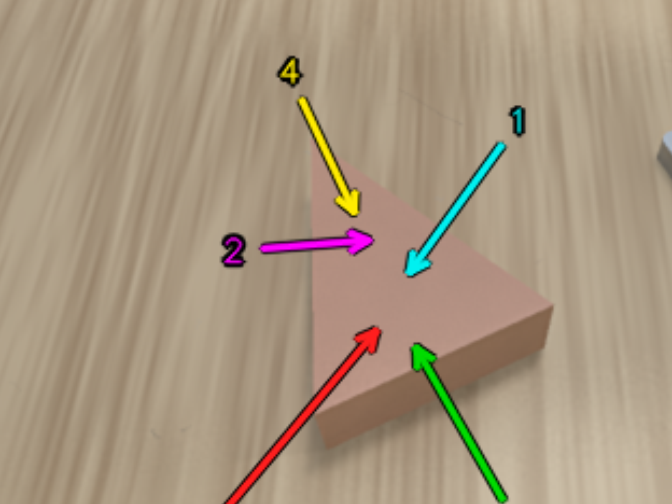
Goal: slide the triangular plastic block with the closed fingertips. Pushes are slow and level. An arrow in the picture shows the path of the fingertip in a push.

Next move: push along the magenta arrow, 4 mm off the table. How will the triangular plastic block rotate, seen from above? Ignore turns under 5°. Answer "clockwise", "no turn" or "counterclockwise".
clockwise
